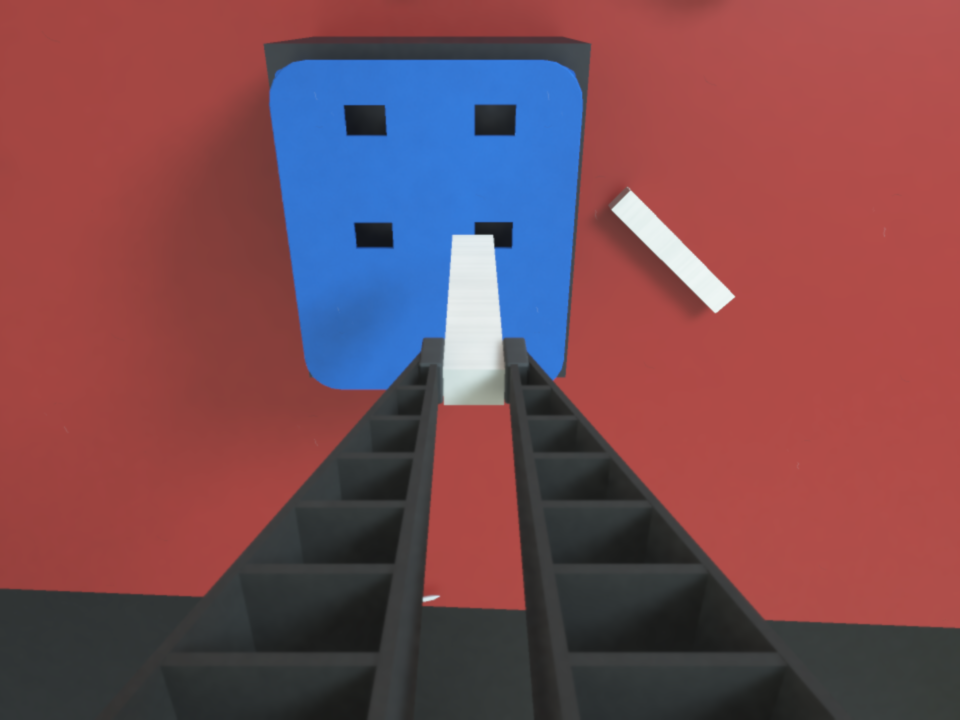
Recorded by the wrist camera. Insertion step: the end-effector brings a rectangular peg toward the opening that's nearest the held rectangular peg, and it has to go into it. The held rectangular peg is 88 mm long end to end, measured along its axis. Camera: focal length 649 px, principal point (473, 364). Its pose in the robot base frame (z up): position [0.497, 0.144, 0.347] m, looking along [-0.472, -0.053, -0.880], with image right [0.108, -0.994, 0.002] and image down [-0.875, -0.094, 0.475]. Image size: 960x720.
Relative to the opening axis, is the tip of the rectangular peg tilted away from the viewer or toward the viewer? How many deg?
2° toward
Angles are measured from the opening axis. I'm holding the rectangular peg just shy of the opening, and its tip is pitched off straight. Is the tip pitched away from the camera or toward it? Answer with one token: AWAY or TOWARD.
TOWARD
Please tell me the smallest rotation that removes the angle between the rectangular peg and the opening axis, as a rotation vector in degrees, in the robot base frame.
[0, 2, 0]
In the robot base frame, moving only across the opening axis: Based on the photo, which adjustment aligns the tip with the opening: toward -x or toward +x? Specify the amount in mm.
4.8 mm -x
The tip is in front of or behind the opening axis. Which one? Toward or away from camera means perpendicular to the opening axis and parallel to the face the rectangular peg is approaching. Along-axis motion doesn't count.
in front
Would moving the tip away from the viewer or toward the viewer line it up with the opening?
away
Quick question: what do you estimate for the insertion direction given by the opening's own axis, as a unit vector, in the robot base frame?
[0.00, 0.00, -1.00]
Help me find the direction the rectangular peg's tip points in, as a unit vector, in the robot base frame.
[0.03, 0.01, -1.00]
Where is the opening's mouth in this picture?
(493, 235)
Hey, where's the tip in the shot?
(472, 247)
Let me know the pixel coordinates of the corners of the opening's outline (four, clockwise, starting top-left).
(474, 222), (512, 222), (512, 248), (474, 248)
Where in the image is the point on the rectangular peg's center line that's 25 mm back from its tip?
(473, 276)
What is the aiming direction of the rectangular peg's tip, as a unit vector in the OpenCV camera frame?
[0.00, -0.51, 0.86]
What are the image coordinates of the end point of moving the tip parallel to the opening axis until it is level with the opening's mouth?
(472, 221)
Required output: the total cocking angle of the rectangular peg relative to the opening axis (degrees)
2
